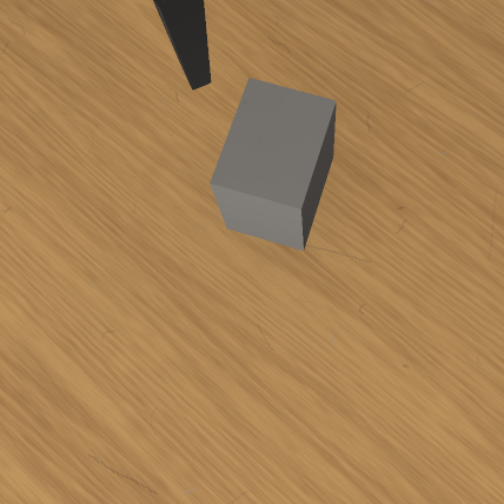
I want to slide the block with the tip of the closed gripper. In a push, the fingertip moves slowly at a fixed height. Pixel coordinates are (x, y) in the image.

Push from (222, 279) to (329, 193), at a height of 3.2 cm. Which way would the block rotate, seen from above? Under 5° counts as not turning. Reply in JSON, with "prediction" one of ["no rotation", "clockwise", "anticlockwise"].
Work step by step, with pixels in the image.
In the image, it goes mostly right.
The center of mass is at (277, 169). Projected to the push's height, it's at (276, 158).
The push's line passes below the center of mass.
Pushing right, below the center of mass, turns it counterclockwise.
Answer: {"prediction": "anticlockwise"}
